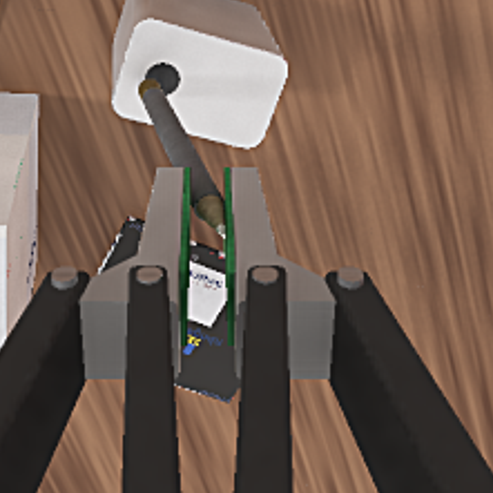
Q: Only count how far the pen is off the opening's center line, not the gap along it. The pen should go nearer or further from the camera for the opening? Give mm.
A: Nearer, 1.3 mm.

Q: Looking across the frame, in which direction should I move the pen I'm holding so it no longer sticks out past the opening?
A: To the right.

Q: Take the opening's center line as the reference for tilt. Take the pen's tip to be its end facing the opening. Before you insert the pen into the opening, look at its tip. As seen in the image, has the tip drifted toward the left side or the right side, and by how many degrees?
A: The left side, 8.2 degrees

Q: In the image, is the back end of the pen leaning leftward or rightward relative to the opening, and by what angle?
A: Rightward, 8.2°

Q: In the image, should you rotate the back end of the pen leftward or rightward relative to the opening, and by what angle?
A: Leftward, 8.2°
